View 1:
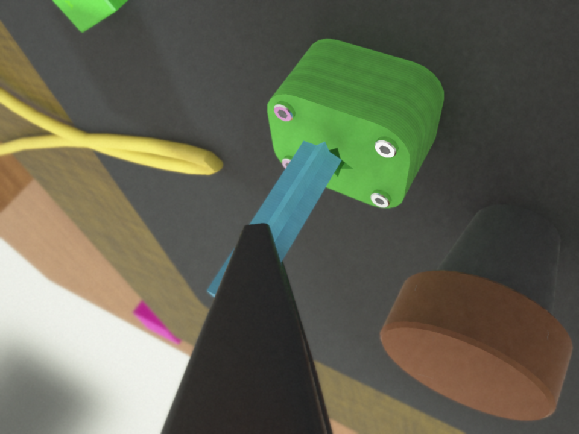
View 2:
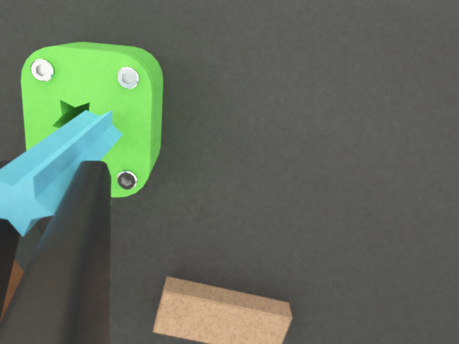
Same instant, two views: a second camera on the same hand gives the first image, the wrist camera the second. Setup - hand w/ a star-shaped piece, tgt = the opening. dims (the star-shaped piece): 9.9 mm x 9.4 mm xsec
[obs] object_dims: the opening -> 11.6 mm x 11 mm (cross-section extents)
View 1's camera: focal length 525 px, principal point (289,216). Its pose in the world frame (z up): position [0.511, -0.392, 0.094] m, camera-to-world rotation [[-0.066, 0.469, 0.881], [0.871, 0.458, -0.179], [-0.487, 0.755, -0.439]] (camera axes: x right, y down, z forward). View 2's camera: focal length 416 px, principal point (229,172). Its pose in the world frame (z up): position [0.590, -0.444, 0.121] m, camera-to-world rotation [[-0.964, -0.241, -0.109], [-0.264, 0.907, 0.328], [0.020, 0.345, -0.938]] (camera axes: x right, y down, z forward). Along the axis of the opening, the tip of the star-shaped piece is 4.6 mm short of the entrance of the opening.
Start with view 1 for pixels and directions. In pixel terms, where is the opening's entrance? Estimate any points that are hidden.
(331,160)

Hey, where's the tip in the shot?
(321,154)

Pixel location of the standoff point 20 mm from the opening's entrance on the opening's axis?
(291,221)

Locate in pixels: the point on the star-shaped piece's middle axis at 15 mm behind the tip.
(291,203)

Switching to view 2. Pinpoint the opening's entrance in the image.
(75,120)

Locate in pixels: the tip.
(101,127)

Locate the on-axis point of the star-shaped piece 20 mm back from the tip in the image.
(70,155)

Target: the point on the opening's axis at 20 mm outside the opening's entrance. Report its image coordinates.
(42,143)

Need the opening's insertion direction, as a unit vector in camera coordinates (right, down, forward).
[-0.02, -0.35, 0.94]

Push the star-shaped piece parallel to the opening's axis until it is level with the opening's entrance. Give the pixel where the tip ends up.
(106,123)

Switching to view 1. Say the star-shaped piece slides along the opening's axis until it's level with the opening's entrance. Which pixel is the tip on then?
(330,140)

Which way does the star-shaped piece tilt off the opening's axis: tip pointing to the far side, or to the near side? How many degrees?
Near side, 0.6°

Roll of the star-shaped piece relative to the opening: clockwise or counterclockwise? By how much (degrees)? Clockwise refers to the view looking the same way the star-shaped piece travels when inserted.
Counterclockwise, 5.3°

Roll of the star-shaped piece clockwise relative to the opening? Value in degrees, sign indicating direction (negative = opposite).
-5.3

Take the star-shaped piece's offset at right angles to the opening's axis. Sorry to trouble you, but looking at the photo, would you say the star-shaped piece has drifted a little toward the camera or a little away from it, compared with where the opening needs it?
toward

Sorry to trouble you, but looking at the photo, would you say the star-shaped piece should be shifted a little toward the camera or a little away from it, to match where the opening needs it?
away

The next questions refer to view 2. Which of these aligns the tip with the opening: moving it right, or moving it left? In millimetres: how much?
Left, 7.4 mm

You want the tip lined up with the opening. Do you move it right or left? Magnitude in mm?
Left, 7.4 mm
